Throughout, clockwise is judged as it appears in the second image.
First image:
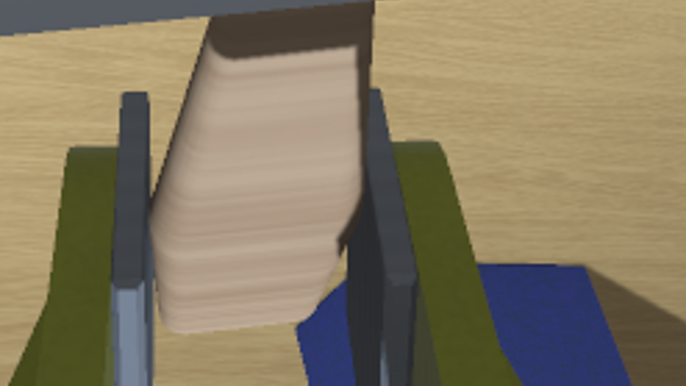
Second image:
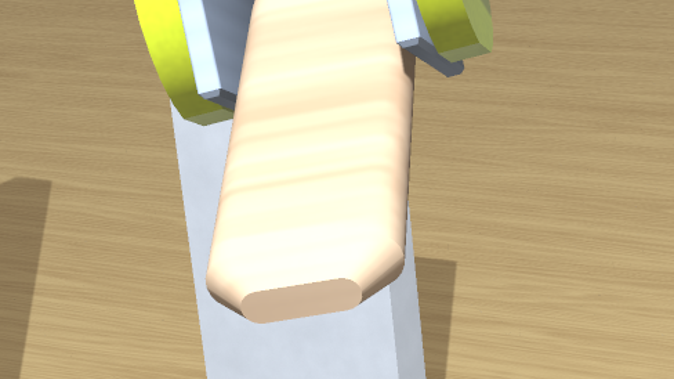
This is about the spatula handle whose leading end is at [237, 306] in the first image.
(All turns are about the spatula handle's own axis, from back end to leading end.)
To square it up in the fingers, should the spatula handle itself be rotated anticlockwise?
Yes
